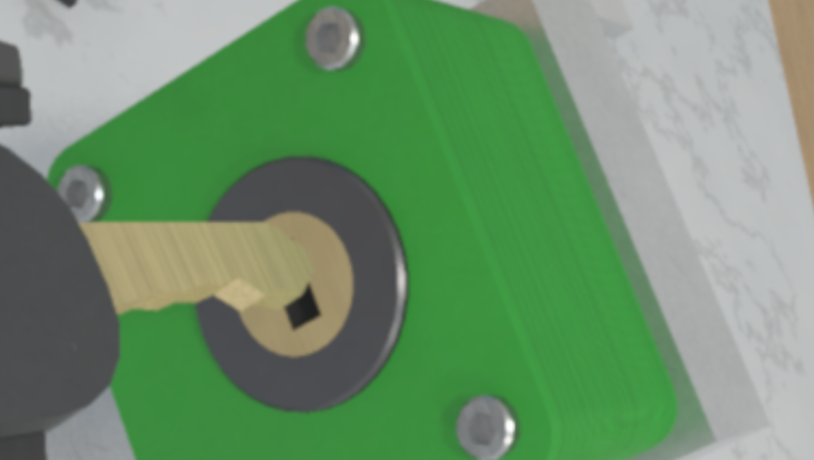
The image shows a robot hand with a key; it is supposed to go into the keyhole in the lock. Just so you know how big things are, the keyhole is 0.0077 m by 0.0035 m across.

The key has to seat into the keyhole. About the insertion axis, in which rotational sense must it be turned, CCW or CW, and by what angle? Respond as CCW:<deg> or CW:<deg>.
CW:4
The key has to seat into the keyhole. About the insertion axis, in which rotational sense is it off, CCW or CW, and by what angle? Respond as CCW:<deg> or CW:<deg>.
CCW:4
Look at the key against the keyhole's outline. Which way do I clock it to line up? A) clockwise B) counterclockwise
A
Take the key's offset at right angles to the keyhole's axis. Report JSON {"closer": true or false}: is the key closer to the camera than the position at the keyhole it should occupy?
{"closer": true}
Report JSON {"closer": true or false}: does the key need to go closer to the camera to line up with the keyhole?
{"closer": false}
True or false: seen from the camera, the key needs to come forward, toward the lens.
False
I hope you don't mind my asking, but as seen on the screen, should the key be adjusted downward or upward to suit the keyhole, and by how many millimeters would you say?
Downward, 1.5 mm
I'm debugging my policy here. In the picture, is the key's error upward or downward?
Upward
